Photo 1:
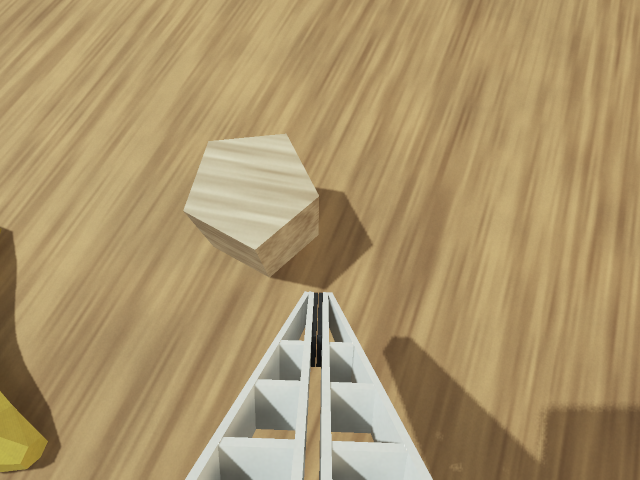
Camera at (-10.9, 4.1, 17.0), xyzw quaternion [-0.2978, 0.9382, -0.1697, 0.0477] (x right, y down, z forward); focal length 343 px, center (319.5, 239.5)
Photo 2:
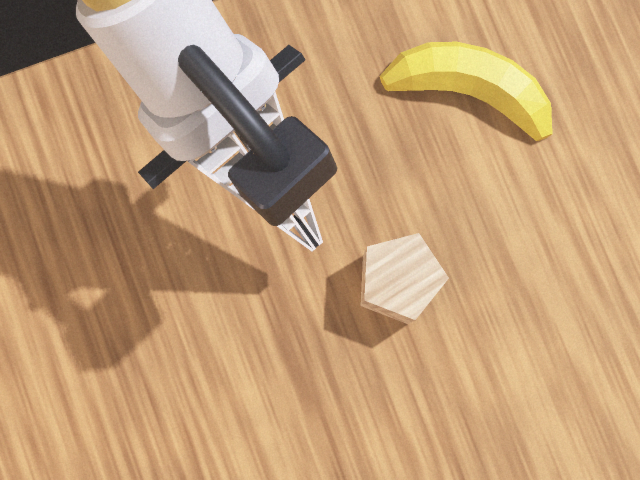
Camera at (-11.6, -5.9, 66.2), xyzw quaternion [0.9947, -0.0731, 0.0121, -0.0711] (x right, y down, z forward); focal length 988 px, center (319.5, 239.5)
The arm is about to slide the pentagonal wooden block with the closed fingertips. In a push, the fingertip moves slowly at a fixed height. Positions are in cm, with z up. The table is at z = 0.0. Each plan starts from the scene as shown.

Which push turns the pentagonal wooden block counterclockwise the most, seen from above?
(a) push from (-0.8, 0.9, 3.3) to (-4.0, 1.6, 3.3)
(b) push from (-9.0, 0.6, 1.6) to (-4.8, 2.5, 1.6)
(a)

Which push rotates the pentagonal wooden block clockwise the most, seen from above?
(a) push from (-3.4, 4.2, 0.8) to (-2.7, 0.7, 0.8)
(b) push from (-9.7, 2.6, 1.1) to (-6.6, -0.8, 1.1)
(a)

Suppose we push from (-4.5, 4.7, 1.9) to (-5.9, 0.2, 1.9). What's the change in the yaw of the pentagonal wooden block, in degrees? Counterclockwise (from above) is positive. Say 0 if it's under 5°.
35

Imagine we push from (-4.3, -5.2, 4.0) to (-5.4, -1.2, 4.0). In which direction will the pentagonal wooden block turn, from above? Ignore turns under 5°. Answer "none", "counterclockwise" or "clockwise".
clockwise

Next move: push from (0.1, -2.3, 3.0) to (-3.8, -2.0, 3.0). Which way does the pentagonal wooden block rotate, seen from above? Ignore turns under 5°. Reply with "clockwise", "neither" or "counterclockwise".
clockwise

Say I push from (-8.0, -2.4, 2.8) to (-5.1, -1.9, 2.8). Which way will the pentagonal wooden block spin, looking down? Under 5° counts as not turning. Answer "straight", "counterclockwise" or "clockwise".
counterclockwise
